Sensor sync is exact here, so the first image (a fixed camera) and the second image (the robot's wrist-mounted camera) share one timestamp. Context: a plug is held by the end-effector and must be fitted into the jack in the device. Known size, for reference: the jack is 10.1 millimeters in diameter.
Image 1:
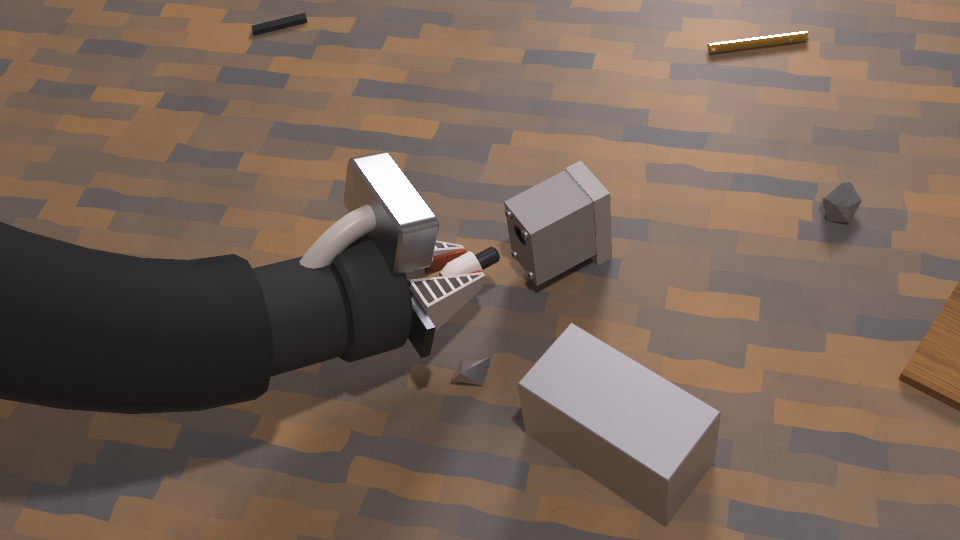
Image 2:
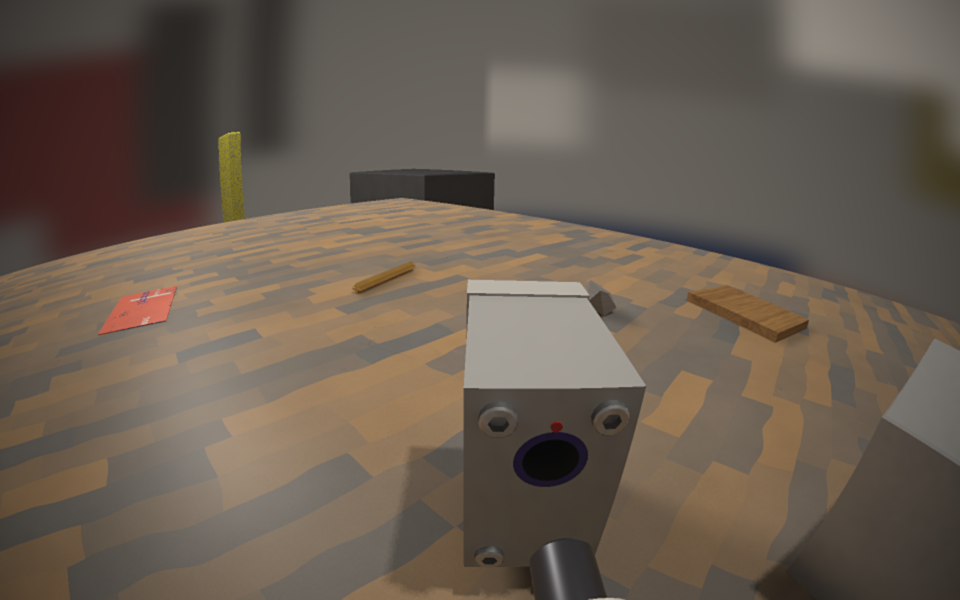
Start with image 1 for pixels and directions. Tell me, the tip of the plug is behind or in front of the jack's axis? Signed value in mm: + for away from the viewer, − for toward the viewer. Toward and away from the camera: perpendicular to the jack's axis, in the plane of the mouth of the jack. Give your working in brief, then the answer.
Image 1: tip at (496, 252), jack at (519, 235)
Image 2: tip at (560, 551), jack at (550, 461)
Let g be the gap along the axis, d the offset away from image 1's camera, and s the offset downward in image 1
s ≈ 2.8 mm
In image 1 it looks 16.6 mm out along the axis: 0.97 g + 0.26 d = 16.6
In image 2 it looks -1.4 mm across the axis (right is positive): -0.78 d + 0.63 s = -1.4
Solving: g = 16.0 mm, d = 4.1 mm
Final answer: 4.1
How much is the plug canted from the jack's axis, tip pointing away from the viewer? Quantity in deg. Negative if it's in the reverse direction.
2
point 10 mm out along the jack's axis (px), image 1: (504, 243)
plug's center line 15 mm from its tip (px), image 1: (474, 264)
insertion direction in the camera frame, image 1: [0.86, -0.46, 0.22]
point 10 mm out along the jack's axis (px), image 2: (559, 502)
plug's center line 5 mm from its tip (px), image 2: (565, 576)
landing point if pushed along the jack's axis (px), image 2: (547, 480)
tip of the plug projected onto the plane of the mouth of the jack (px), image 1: (520, 240)
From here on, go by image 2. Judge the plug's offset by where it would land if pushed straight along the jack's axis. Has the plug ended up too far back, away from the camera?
Yes
